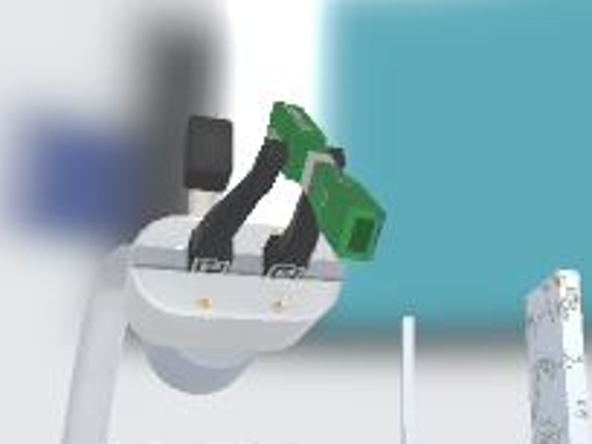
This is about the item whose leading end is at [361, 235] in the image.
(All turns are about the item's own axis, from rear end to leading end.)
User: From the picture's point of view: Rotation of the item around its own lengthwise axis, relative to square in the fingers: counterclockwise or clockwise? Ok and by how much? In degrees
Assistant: 4 deg clockwise
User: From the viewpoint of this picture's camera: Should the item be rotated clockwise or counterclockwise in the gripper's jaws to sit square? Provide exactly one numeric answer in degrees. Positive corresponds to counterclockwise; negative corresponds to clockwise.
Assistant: 4
